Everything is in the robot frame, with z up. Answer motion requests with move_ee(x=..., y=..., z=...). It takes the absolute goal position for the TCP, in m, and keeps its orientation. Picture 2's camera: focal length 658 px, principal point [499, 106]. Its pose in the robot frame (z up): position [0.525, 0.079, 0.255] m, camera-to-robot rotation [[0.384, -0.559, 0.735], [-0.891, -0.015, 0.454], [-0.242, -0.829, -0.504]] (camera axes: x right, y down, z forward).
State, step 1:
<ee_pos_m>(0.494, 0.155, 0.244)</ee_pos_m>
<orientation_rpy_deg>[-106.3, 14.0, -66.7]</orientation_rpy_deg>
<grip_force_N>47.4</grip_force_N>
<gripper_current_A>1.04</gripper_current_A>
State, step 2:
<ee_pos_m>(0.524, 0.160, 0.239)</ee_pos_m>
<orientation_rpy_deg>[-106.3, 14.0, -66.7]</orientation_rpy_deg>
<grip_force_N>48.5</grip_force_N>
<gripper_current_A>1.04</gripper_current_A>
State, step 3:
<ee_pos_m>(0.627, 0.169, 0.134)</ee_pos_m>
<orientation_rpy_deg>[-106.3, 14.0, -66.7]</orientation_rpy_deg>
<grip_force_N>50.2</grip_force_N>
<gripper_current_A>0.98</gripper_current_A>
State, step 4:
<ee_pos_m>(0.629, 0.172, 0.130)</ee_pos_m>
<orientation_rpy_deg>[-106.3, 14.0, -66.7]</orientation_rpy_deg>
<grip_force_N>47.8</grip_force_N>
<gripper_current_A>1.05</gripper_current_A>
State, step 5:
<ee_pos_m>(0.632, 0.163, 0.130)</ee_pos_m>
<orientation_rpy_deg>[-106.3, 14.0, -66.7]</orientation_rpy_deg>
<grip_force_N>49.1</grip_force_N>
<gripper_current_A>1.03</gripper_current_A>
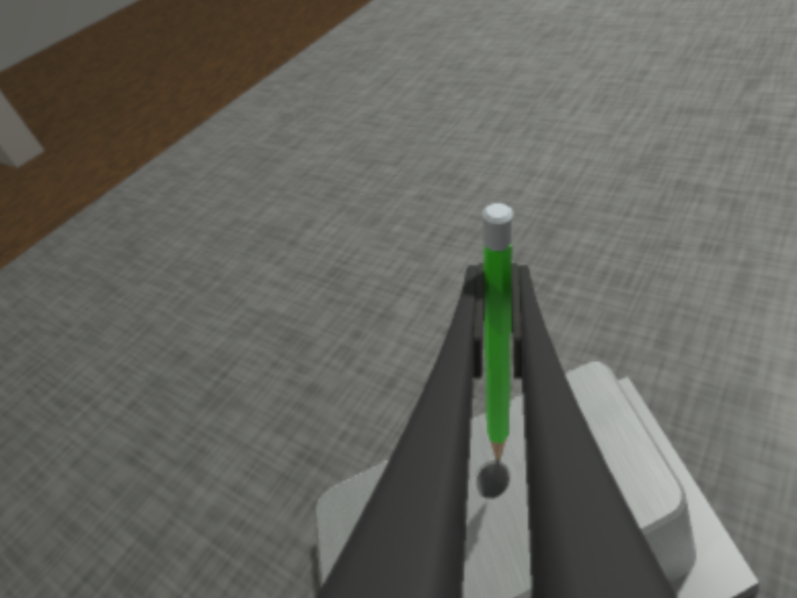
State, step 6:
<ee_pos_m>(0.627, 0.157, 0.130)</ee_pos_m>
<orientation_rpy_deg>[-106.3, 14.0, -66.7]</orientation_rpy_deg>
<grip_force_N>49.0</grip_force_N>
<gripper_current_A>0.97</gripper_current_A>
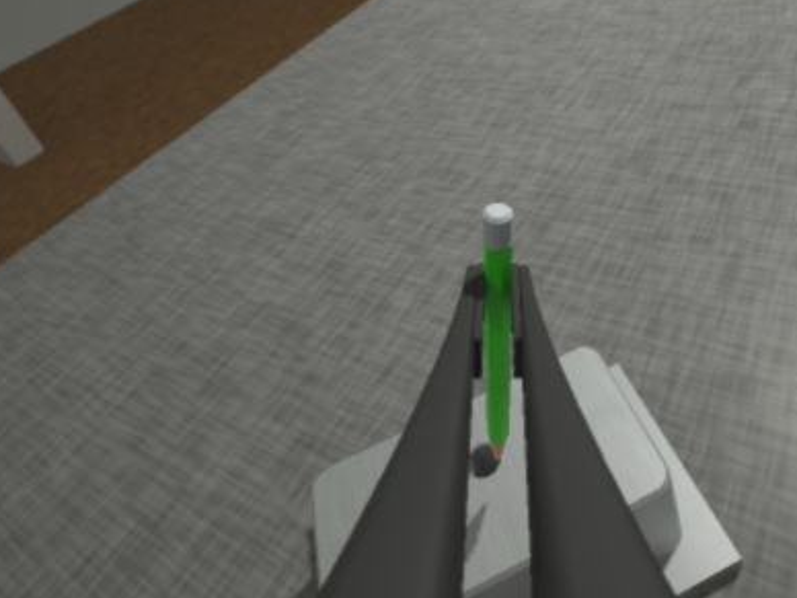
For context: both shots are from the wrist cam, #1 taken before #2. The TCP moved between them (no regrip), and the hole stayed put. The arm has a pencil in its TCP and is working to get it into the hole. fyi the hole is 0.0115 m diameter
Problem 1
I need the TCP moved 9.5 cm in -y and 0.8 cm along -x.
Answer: move_ee(x=0.619, y=0.062, z=0.130)
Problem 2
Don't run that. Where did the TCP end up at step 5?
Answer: (0.632, 0.163, 0.130)
